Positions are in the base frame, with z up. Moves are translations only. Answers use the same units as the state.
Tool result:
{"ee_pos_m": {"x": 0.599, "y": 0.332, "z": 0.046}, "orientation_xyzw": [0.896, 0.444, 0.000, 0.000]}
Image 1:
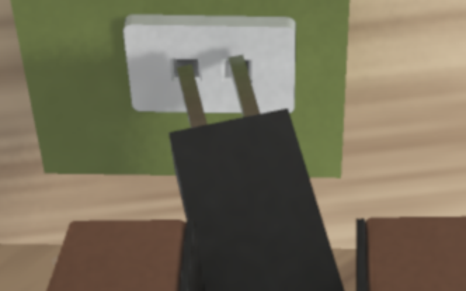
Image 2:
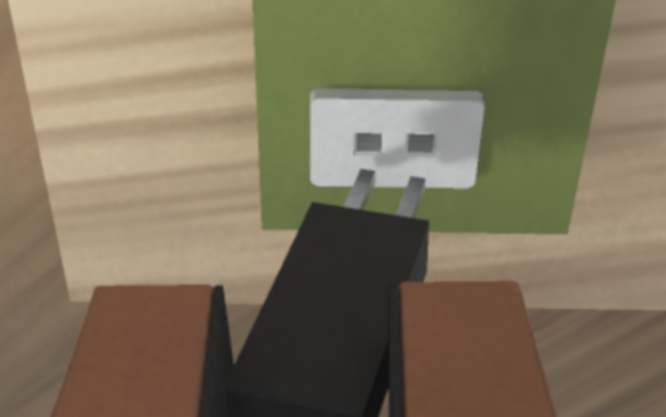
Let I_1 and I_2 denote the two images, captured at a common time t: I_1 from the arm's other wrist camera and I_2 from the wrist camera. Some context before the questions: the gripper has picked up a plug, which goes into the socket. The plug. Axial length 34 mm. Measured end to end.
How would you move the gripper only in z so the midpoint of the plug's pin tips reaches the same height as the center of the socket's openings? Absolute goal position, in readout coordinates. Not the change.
{"x": 0.599, "y": 0.332, "z": 0.044}
